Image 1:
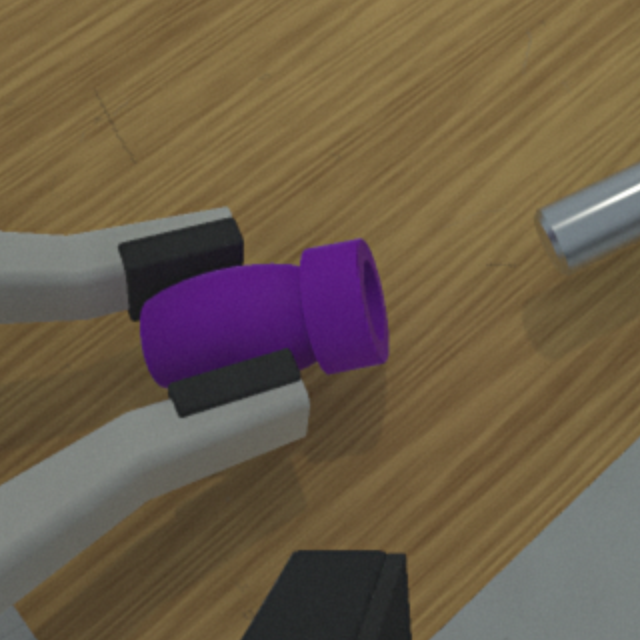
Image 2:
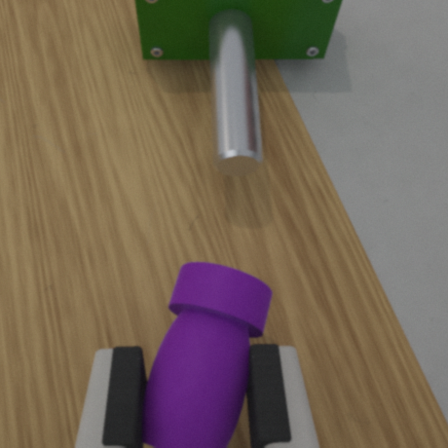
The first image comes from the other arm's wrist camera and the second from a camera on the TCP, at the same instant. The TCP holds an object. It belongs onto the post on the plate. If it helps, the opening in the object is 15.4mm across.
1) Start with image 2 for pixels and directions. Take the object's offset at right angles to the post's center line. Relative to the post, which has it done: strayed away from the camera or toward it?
toward

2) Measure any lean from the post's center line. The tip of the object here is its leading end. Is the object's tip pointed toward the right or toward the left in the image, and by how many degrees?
Toward the right, 17.2°

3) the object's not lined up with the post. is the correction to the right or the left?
to the right

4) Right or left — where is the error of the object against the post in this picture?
Left

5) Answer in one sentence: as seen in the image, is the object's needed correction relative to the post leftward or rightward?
Its needed correction is rightward.
